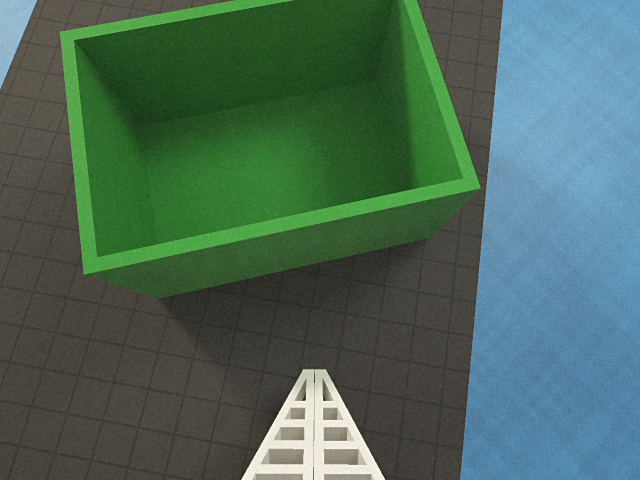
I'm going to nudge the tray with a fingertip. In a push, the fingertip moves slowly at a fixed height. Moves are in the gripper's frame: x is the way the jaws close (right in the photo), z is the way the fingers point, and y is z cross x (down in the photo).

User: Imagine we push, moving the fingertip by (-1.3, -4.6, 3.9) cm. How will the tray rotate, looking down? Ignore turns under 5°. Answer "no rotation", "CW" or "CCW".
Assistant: no rotation

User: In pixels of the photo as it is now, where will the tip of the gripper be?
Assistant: (282, 209)

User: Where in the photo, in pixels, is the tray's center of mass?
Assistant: (272, 155)

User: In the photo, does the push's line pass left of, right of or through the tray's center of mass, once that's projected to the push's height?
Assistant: Through it

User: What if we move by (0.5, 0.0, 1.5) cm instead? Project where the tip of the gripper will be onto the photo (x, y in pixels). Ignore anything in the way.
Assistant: (328, 347)
